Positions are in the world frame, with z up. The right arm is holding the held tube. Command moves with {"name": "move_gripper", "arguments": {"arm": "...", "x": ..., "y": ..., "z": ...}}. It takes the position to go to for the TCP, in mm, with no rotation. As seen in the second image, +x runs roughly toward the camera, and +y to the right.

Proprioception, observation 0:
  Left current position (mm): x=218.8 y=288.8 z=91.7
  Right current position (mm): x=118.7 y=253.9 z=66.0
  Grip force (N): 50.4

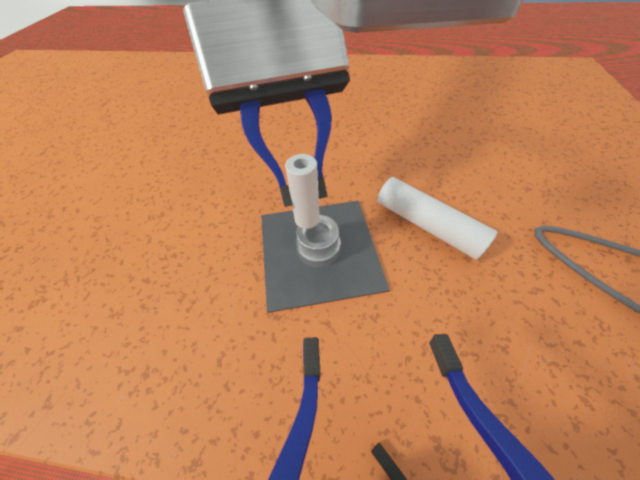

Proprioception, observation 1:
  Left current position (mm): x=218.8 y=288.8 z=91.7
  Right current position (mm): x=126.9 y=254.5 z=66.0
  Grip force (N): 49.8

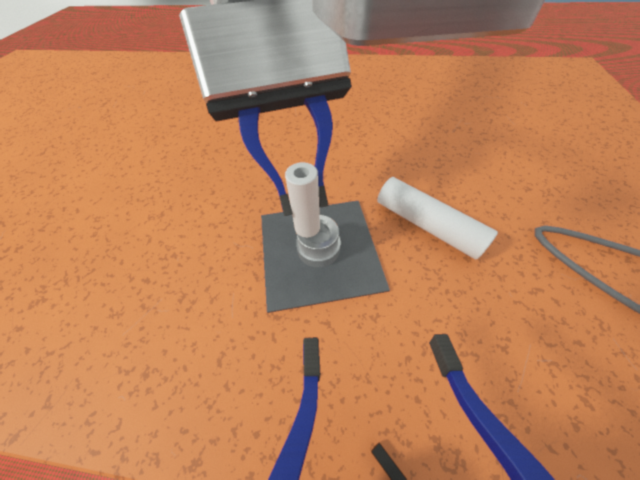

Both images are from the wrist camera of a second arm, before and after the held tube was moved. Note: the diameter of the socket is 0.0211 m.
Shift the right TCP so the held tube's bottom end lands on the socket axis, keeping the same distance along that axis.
{"name": "move_gripper", "arguments": {"arm": "right", "x": 121.4, "y": 261.7, "z": 66.0}}
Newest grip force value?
49.8 N
